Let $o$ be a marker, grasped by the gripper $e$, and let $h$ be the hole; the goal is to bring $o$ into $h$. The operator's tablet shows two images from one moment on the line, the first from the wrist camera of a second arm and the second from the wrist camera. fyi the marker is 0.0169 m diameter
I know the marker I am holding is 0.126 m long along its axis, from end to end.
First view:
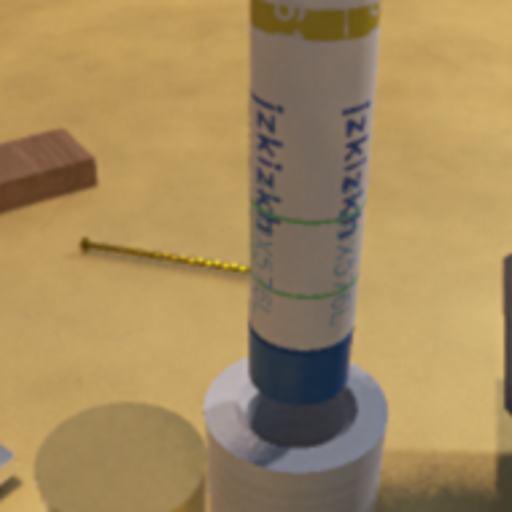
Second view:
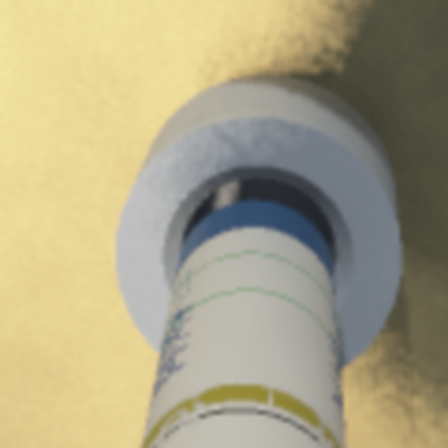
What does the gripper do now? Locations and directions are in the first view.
It's lined up and straight, so slide it straight in.

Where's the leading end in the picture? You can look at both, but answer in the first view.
(298, 375)

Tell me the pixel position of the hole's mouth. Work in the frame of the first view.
(296, 405)

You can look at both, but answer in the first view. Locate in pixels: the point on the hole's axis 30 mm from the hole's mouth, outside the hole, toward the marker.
(302, 257)

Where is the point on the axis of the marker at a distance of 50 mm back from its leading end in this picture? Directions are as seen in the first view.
(312, 95)

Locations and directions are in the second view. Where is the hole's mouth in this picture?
(258, 259)

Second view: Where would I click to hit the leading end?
(255, 274)

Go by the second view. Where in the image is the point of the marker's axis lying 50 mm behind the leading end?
(245, 436)

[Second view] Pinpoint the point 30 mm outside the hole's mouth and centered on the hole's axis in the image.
(244, 340)

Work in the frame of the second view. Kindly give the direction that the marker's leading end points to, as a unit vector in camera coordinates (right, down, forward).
[-0.02, -0.34, 0.94]

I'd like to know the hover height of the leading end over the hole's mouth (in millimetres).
6.7 mm

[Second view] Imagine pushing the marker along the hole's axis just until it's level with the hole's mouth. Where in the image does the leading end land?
(258, 258)

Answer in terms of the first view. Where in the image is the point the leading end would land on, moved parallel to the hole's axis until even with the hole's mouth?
(297, 405)
